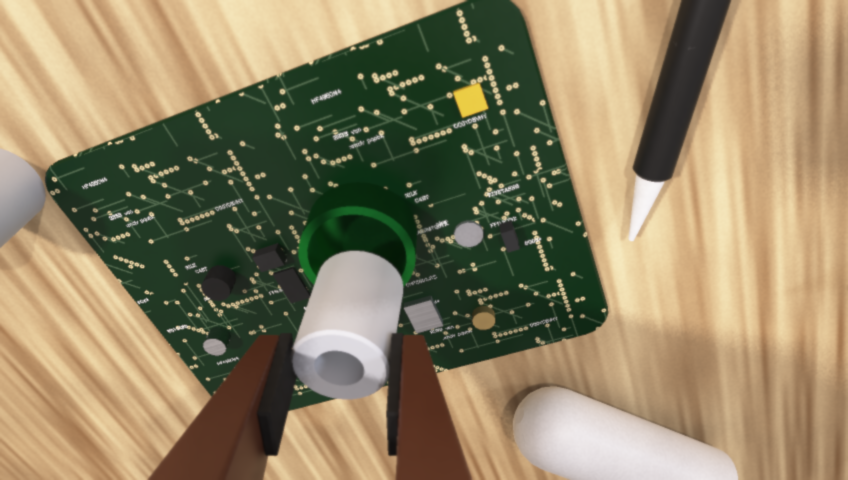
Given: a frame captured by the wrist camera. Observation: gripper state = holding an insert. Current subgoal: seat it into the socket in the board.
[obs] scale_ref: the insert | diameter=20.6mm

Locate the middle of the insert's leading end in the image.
(360, 285)
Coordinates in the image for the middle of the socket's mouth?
(356, 257)
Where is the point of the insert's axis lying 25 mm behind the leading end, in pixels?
(340, 363)
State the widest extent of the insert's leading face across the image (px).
86 px
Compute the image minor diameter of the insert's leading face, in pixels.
64 px
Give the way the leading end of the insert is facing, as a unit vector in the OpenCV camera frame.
[0.08, -0.59, 0.80]
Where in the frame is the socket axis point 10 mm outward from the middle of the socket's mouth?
(351, 282)
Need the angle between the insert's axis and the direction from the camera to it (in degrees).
42 degrees
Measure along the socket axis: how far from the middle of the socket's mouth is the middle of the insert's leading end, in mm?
3.9 mm
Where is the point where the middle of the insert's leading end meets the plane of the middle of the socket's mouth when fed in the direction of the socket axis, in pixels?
(362, 275)
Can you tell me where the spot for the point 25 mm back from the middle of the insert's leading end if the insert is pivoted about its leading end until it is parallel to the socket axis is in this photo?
(346, 359)
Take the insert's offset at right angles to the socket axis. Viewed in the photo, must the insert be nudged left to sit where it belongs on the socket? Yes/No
Yes
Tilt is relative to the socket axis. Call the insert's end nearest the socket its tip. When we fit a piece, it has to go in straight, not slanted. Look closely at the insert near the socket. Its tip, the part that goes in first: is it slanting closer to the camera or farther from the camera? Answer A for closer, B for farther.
A
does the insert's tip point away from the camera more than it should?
no
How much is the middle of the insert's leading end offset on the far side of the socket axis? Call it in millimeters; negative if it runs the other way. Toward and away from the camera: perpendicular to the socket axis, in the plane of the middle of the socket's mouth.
5.2
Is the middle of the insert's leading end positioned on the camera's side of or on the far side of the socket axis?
far side
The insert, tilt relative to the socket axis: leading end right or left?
right
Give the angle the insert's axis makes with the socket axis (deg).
4 degrees
